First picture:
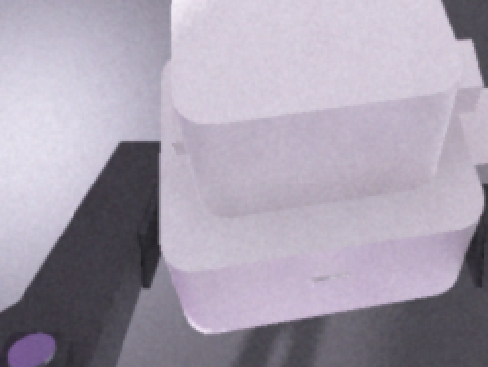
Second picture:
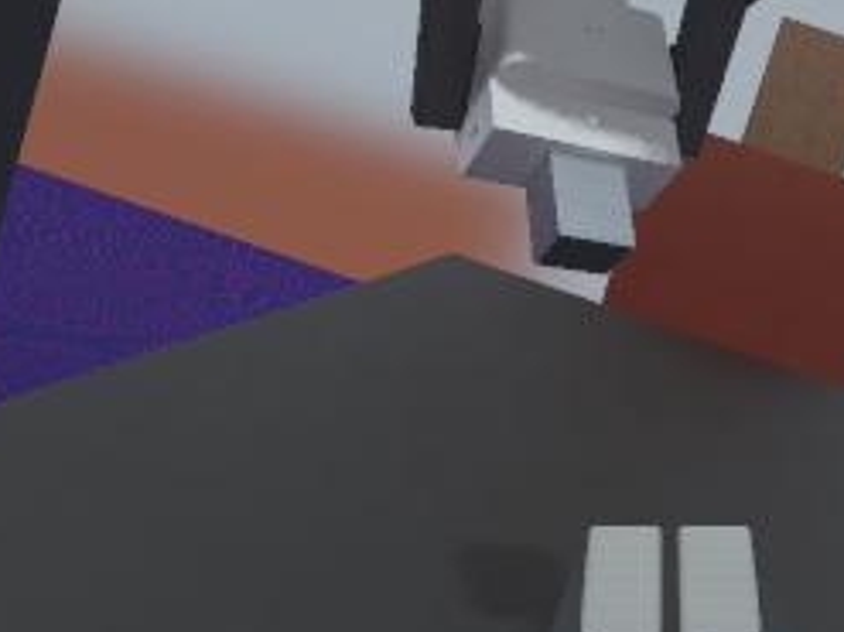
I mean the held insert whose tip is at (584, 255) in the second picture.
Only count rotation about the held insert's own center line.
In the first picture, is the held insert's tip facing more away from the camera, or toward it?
Away

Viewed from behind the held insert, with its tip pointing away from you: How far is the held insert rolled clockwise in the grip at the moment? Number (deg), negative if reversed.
-9
